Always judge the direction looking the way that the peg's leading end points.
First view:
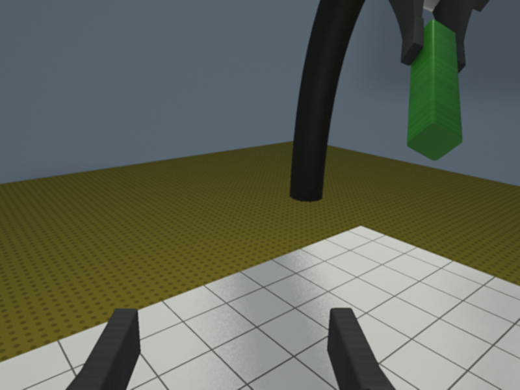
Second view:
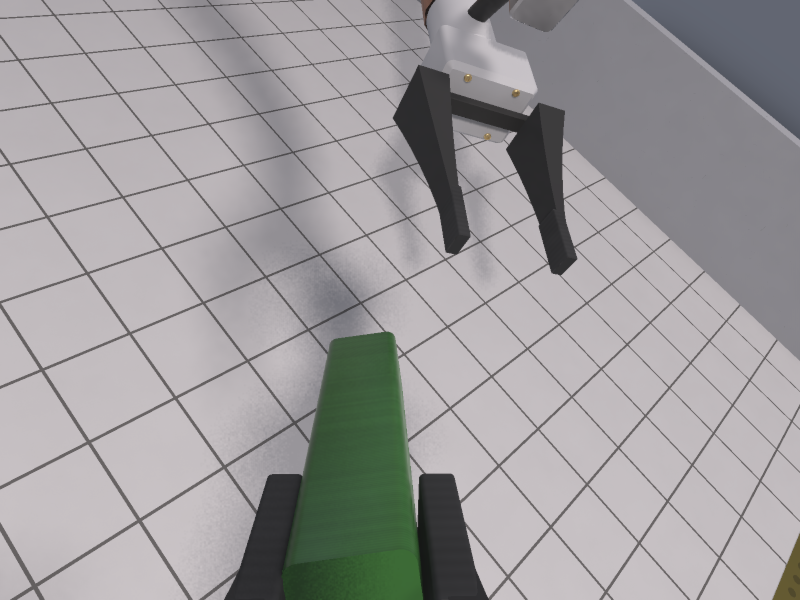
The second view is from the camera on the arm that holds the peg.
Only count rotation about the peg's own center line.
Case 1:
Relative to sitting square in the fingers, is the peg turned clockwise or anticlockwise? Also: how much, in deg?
9° anticlockwise
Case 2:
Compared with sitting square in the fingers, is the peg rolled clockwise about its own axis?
No
